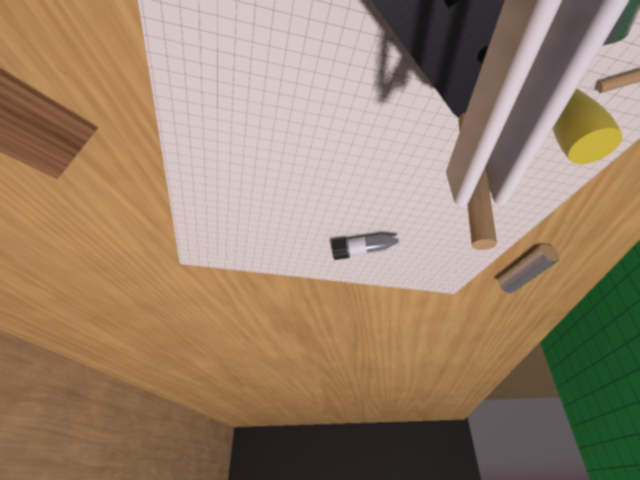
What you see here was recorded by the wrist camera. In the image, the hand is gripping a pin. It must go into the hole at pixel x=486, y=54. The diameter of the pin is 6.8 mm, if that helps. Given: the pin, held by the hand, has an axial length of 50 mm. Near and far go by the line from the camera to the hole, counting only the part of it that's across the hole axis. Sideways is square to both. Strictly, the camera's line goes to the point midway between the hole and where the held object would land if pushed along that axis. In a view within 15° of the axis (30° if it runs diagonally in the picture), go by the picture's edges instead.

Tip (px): (468, 118)
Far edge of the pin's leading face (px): (471, 124)
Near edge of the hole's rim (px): (483, 47)
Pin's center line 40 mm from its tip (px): (480, 215)
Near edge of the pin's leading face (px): (465, 112)
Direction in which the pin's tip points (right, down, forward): [0.09, -0.89, 0.45]
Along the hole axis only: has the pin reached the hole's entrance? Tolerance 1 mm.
No
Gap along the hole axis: 31.3 mm
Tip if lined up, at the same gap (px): (511, 102)
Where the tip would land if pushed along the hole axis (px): (449, 70)
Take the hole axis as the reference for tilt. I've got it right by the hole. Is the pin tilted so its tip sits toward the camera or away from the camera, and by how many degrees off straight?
Tip toward the camera, 3°
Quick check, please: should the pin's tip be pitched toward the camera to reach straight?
No
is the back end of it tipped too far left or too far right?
left
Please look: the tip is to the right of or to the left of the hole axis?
Left
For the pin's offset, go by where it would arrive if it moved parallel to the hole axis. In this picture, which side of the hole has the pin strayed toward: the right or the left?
It has strayed toward the left.
